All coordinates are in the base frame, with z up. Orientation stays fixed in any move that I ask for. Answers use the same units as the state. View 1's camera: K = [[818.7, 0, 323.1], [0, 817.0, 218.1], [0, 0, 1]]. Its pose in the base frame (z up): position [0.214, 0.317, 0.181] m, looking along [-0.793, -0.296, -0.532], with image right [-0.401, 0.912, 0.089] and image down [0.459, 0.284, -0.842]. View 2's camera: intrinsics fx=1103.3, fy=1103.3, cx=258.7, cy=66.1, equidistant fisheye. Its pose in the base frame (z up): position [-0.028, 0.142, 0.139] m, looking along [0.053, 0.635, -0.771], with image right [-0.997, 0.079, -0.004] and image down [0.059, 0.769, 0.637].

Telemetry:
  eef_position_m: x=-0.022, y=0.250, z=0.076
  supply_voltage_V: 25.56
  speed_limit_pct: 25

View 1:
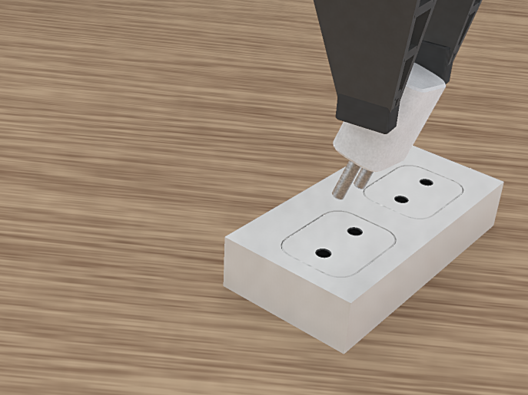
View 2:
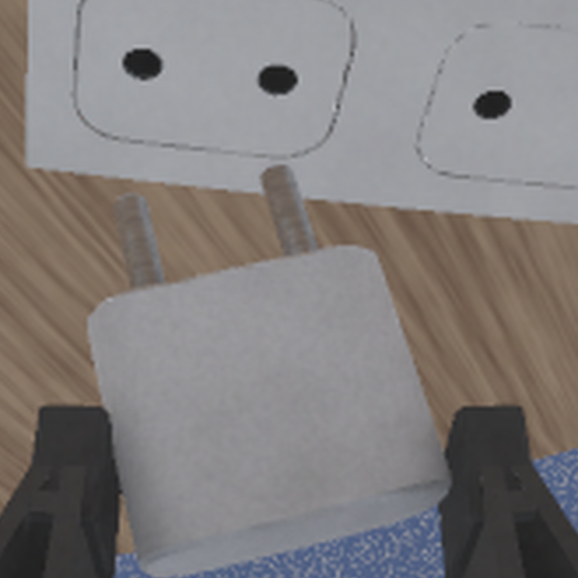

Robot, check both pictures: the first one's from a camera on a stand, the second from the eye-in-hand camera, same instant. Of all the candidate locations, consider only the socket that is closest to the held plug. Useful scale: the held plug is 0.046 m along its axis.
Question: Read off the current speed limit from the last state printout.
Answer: 25%
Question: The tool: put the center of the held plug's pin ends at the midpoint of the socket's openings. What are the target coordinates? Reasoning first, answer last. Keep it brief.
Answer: Now at x=-0.022, y=0.250, z=0.076
Move by x=0.000, y=-0.001, z=-0.021
x: -0.022 + 0.000 = -0.022
y: 0.250 - 0.001 = 0.249
z: 0.076 - 0.021 = 0.055
Final answer: x=-0.022, y=0.249, z=0.055
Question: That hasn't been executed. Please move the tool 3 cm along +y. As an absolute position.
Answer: x=-0.022, y=0.280, z=0.076
